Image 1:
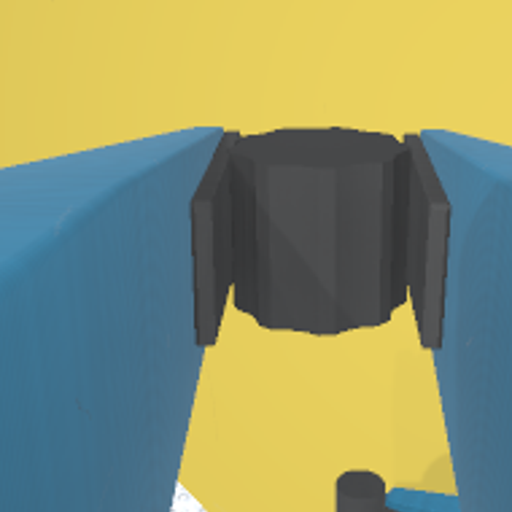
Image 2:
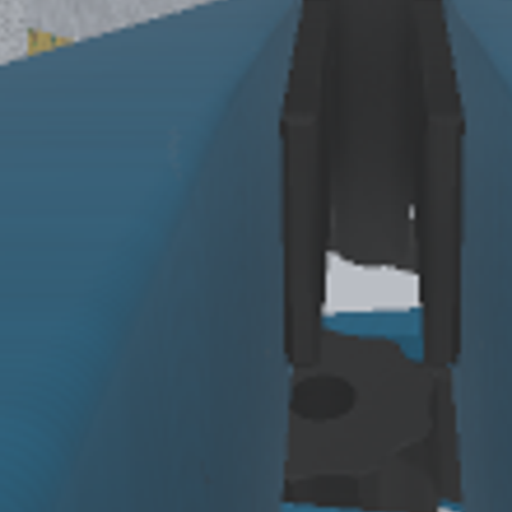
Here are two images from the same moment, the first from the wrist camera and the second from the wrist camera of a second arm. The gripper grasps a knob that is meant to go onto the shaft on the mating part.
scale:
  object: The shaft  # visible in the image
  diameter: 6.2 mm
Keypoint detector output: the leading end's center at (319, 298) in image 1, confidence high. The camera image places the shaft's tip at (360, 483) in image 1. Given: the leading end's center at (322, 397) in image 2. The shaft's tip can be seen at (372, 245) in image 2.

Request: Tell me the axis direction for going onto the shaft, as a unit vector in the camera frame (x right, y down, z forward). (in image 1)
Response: [-0.01, 0.97, 0.25]
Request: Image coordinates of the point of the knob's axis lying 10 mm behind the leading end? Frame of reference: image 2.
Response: (327, 480)
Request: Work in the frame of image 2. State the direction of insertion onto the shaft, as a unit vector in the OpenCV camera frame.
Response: [0.00, -0.89, -0.46]
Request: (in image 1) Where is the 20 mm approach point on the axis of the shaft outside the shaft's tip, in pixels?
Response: (363, 335)
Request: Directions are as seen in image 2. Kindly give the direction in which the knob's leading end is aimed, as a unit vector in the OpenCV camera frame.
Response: [-0.03, -0.89, -0.46]
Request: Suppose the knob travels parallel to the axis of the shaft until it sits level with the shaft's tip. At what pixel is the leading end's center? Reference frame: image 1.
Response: (318, 451)
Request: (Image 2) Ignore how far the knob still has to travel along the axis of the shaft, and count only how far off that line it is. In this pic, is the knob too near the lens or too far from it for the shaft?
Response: Too far
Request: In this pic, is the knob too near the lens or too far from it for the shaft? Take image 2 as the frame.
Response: Too far
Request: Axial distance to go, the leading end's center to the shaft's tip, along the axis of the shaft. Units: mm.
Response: 21.8 mm
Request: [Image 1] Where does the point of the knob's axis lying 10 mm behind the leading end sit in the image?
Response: (319, 223)
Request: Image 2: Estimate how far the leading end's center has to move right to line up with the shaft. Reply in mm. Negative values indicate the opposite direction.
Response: 4.5
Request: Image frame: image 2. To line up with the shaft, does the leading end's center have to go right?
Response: yes
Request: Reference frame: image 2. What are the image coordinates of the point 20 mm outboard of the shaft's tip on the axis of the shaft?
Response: (372, 437)
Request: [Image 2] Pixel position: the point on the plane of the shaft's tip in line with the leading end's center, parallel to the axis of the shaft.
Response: (317, 196)
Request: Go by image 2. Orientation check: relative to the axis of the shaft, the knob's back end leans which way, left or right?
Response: right
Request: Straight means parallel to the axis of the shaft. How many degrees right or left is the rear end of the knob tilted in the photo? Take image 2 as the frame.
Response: 2° right.
